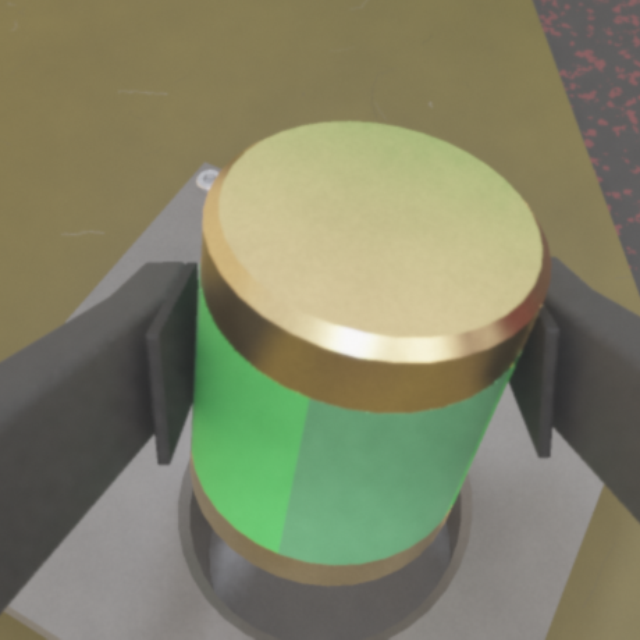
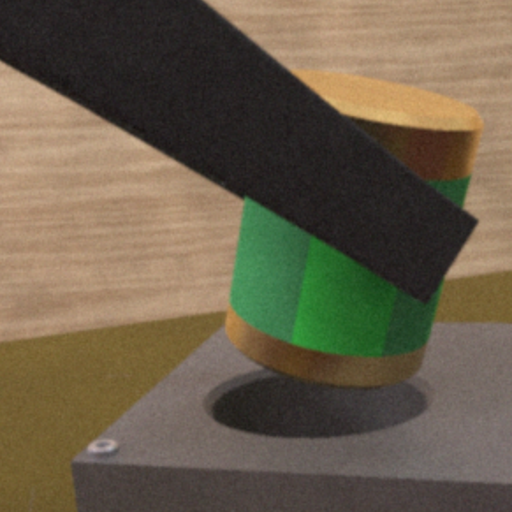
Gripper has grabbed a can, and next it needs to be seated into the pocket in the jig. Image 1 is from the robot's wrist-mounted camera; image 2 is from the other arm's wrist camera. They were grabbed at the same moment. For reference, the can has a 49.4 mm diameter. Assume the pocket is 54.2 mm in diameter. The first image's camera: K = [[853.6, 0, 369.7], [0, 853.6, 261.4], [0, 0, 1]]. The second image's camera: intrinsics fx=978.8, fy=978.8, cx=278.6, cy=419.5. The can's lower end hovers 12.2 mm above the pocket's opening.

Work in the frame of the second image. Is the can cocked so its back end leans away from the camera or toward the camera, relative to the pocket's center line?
Toward
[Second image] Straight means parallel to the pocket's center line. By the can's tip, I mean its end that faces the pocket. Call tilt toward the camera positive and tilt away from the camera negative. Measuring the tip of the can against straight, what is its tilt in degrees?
-6°
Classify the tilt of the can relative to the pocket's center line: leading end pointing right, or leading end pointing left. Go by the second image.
Left
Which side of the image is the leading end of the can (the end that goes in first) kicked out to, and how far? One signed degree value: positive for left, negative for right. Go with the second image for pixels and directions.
13°
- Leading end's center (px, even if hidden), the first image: [323, 464]
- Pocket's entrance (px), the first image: [325, 496]
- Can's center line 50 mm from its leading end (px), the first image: [369, 274]
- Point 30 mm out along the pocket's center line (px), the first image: [319, 431]
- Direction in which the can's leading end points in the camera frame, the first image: [-0.17, 0.72, 0.67]
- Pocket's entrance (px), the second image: [318, 395]
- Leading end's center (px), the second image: [322, 348]
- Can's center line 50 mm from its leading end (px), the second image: [364, 145]
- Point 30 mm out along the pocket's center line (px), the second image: [313, 278]
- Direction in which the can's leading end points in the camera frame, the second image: [-0.17, 0.88, 0.45]
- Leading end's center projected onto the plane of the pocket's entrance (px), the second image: [324, 395]
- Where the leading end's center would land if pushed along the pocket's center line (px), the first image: [325, 488]
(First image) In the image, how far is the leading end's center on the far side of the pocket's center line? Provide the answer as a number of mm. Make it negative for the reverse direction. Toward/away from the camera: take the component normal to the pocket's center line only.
1.6
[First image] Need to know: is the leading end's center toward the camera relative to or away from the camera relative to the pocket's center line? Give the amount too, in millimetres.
Away, 1.6 mm
